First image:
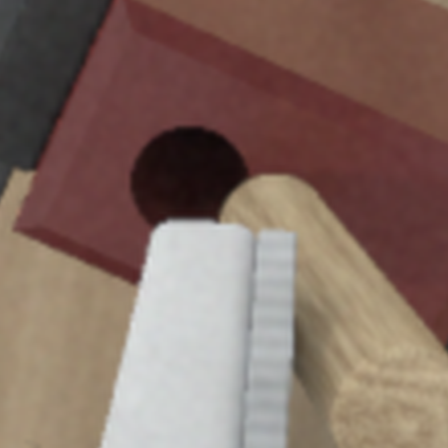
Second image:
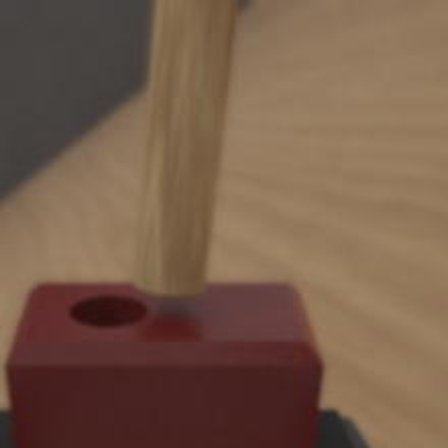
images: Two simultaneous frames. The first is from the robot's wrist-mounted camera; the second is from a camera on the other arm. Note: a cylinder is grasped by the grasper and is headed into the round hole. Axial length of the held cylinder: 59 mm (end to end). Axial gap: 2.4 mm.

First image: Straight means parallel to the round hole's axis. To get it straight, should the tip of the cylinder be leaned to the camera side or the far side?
Lean it 7° to the camera side.
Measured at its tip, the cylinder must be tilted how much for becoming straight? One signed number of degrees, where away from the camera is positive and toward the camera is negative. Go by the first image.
-7°
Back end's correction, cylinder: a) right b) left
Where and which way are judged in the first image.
b
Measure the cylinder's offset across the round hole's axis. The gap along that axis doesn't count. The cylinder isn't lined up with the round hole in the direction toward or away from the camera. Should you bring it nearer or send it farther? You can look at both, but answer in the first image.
Nearer
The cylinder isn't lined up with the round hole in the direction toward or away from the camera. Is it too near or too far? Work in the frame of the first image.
Too far
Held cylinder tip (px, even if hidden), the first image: (272, 226)
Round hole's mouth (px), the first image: (190, 183)
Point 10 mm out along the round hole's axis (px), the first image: (183, 219)
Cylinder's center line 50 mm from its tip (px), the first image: (379, 379)
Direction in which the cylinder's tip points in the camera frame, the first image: [-0.15, -0.17, 0.97]
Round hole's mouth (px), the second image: (108, 311)
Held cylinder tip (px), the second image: (168, 291)
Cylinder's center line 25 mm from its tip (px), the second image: (192, 51)
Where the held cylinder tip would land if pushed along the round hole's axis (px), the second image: (168, 310)
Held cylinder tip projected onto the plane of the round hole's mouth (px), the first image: (273, 218)
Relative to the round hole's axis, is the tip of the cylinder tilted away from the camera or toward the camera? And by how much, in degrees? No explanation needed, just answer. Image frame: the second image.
Toward, 9 degrees
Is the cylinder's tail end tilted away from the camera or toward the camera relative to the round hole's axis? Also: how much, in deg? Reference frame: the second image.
Away, 9 degrees
